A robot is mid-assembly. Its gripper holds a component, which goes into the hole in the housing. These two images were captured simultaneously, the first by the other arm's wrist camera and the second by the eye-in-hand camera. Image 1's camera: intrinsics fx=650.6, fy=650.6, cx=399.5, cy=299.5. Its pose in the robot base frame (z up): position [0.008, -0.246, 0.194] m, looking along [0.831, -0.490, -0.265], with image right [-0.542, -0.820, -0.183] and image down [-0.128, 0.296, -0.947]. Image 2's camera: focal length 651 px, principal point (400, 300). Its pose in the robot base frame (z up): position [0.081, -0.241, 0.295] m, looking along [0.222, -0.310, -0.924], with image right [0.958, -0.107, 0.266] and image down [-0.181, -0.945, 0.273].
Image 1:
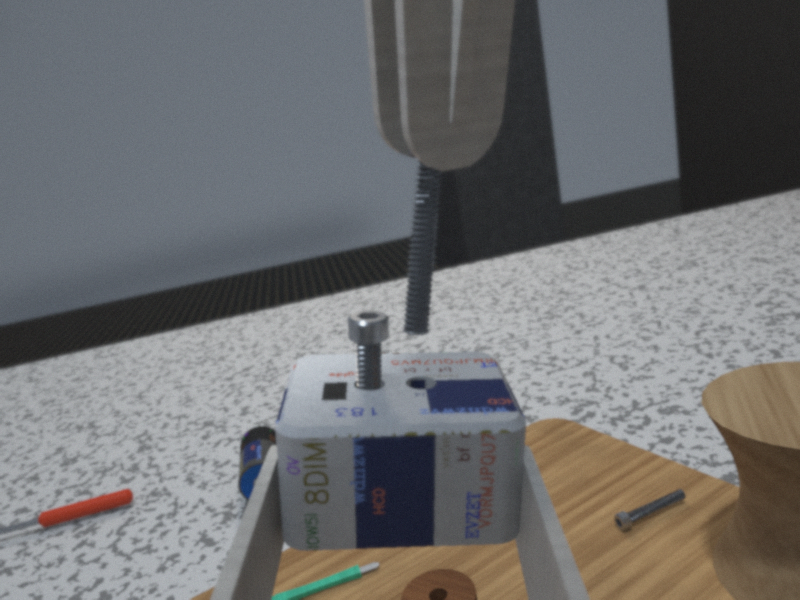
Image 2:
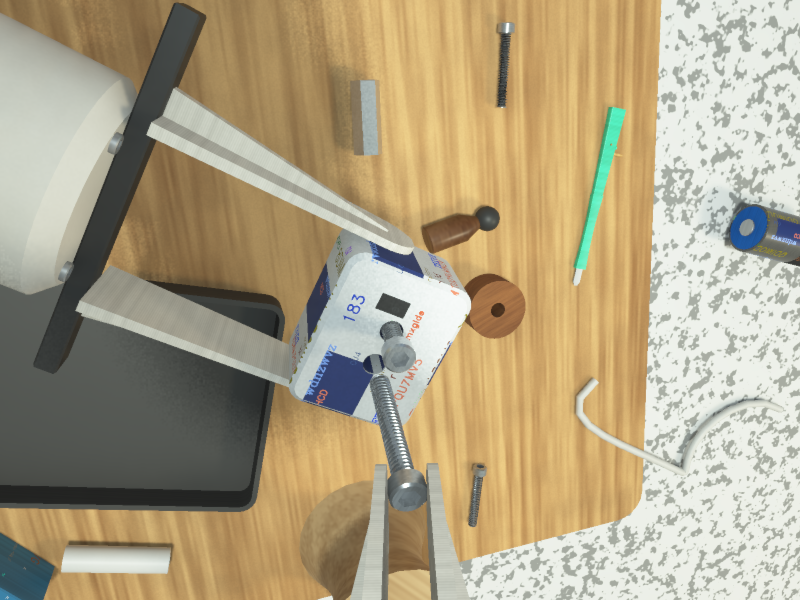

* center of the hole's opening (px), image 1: (421, 382)
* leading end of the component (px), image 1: (415, 332)
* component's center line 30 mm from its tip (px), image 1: (429, 169)
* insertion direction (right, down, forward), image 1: [0.00, 0.95, 0.31]
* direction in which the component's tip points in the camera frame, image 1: [-0.07, 0.97, 0.23]
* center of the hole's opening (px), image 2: (374, 364)
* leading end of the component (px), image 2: (379, 381)
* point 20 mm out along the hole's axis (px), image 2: (384, 408)
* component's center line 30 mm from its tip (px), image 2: (403, 474)
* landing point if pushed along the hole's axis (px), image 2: (374, 359)
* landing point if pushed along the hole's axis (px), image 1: (415, 384)
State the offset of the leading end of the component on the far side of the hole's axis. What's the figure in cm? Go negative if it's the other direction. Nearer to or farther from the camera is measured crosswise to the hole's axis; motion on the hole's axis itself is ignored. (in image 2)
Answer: -0.13
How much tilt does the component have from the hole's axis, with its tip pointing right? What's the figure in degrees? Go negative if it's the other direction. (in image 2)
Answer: -1
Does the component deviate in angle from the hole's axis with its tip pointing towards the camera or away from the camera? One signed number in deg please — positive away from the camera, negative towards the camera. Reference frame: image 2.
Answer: -6
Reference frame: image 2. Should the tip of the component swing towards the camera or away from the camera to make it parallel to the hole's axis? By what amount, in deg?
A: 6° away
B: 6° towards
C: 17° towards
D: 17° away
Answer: A
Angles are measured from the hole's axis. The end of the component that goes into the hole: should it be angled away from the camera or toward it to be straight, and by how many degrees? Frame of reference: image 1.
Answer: Away from the camera, 5°
